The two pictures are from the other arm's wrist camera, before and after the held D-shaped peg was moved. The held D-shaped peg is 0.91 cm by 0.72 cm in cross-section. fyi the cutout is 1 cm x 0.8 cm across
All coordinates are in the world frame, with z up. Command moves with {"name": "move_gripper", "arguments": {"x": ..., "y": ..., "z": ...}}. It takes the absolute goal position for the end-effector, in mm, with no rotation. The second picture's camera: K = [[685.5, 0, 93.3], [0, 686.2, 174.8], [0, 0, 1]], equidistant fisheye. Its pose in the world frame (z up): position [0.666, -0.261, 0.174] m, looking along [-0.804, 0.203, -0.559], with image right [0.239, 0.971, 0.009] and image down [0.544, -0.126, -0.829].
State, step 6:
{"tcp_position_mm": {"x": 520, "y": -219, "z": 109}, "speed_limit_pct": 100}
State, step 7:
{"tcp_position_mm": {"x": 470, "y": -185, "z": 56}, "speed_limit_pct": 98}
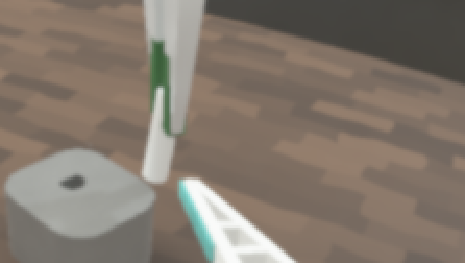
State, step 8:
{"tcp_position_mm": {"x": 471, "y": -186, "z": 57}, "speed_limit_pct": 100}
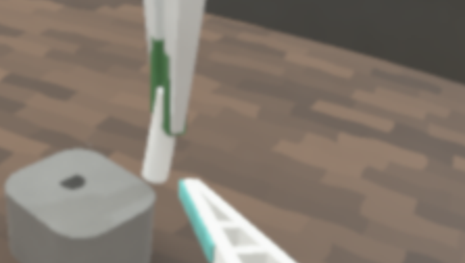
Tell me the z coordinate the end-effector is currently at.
57 mm
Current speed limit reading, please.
100%
